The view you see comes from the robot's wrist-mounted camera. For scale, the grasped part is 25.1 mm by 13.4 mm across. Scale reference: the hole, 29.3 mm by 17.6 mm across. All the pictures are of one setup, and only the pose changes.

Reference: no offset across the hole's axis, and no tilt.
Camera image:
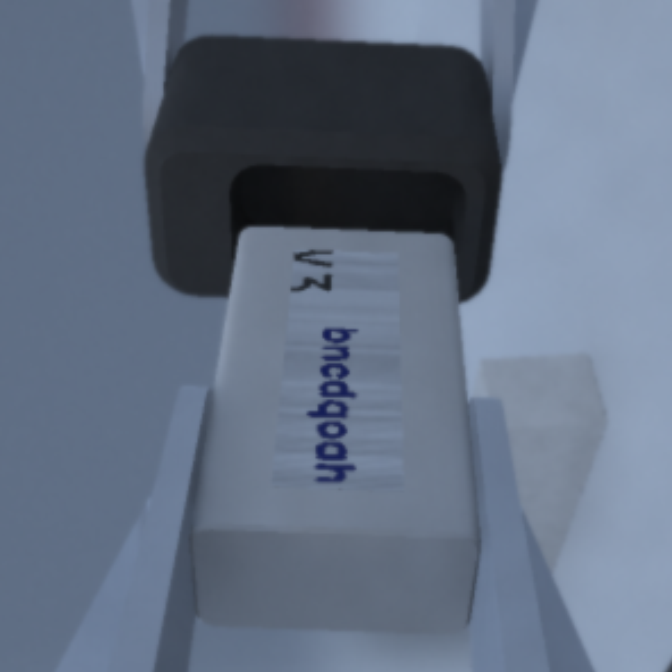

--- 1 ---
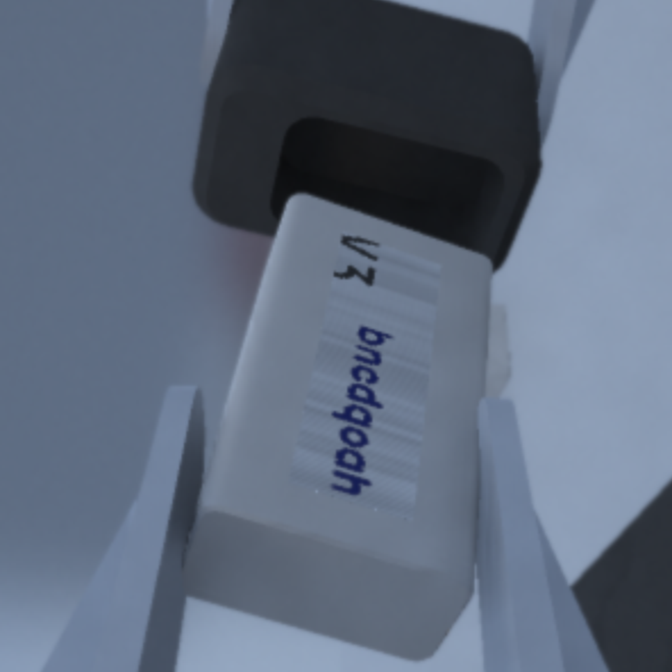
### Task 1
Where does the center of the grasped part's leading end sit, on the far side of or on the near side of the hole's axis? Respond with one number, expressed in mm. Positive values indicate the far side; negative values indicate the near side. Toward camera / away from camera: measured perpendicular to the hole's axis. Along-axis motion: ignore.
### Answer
-3
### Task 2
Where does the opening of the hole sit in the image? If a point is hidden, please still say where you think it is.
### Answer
[385, 195]

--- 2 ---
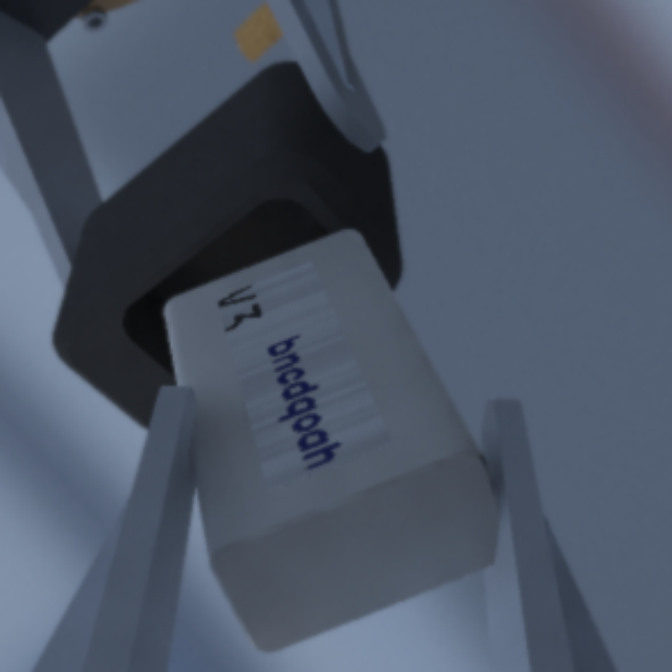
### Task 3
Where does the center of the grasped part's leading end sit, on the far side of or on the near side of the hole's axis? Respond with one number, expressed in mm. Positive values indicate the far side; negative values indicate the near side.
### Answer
-3
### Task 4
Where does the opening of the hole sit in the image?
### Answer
[242, 302]

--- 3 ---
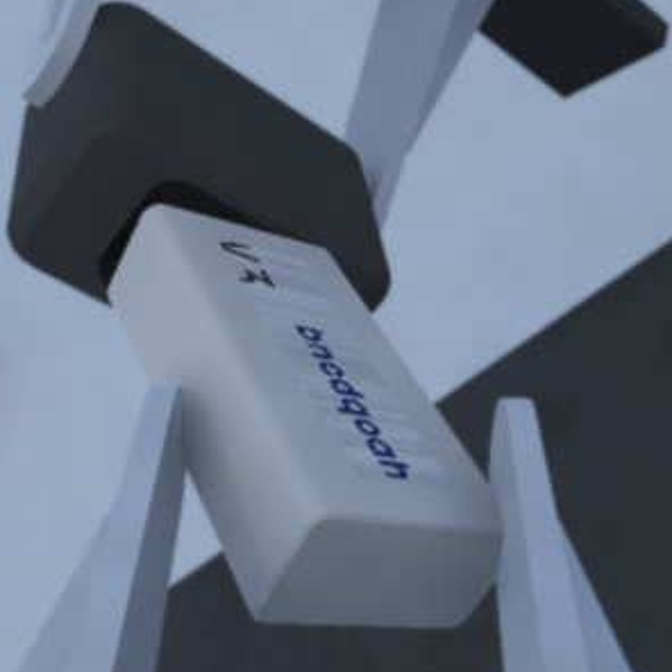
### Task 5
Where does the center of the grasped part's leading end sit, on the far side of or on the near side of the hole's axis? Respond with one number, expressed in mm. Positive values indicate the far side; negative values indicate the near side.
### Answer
-4
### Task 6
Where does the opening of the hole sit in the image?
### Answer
[229, 282]
